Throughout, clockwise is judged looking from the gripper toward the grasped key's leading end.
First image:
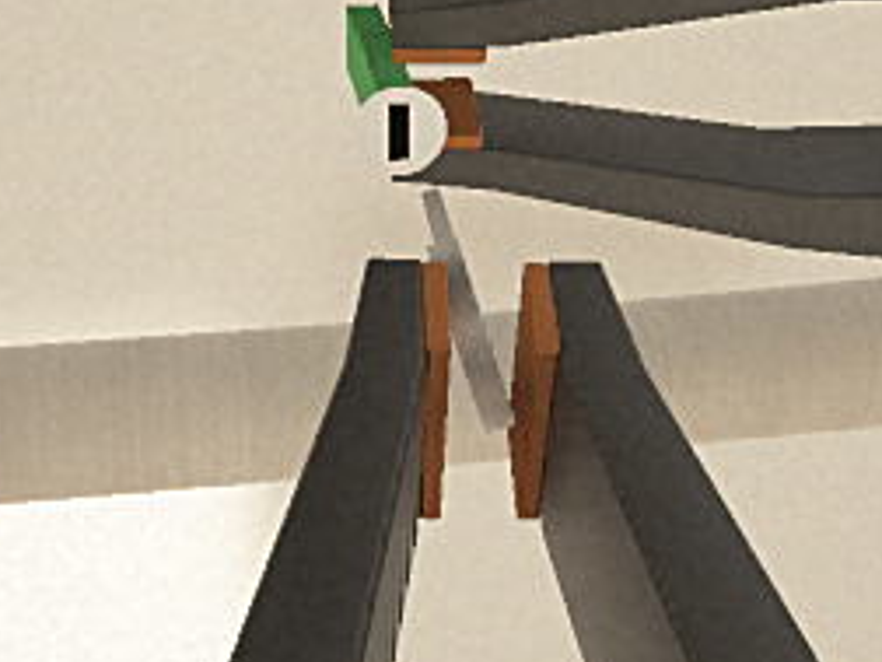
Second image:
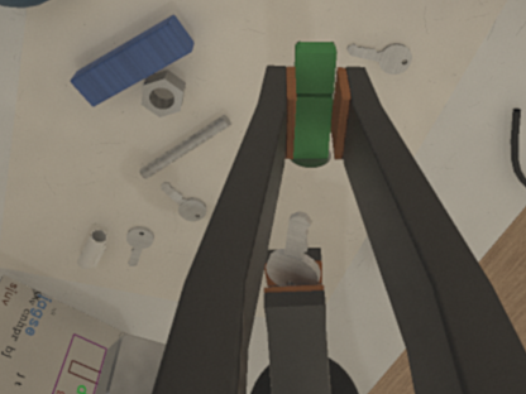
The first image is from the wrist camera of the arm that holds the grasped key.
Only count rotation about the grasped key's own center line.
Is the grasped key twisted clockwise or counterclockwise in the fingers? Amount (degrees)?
Counterclockwise, 19°
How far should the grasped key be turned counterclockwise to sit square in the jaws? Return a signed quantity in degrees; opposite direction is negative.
-19
